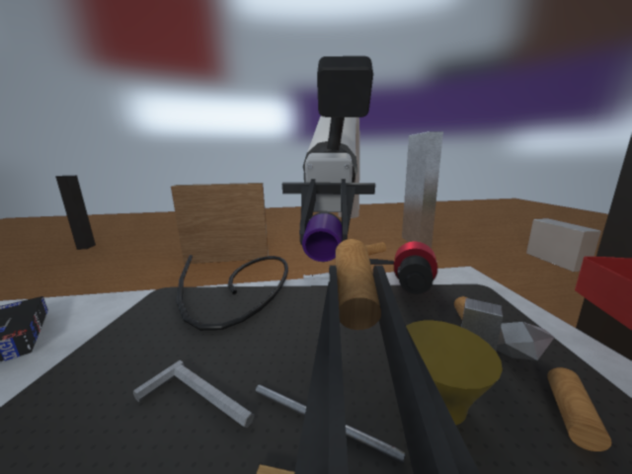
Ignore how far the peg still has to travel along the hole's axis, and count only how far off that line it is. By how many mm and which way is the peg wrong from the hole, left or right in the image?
17.4 mm right

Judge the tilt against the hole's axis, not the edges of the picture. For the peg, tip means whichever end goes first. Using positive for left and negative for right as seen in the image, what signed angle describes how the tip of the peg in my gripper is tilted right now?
3°
